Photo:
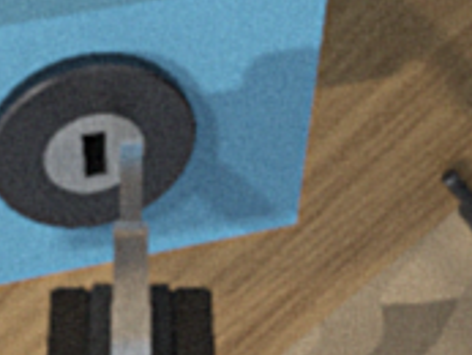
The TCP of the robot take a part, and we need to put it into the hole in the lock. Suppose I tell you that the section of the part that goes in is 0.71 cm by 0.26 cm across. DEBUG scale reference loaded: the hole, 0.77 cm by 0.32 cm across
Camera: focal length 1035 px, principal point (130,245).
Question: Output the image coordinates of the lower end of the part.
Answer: (130,146)
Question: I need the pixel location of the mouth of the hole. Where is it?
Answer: (94,154)
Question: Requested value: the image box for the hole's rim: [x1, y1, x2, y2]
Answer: [80, 129, 108, 178]
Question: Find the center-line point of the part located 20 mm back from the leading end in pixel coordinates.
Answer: (130,273)
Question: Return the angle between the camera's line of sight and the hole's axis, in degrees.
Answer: 43
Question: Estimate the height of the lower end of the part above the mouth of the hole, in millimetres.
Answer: 2.4
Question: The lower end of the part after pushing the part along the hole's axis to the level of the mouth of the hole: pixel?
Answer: (126,134)
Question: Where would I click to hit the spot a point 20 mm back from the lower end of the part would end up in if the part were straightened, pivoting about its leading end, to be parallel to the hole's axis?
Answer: (173,260)
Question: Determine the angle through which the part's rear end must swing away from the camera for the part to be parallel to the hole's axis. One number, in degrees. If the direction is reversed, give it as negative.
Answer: -1
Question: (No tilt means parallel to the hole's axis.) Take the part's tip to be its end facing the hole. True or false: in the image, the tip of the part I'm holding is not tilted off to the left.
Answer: True
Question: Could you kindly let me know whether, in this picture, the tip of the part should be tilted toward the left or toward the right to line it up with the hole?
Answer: The tip should be tilted toward the left.
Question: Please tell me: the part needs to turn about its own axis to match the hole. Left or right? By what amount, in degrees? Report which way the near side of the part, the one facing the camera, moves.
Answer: 1° left
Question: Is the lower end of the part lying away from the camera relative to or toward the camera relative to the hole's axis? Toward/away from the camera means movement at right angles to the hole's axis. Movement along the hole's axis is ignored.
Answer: Toward
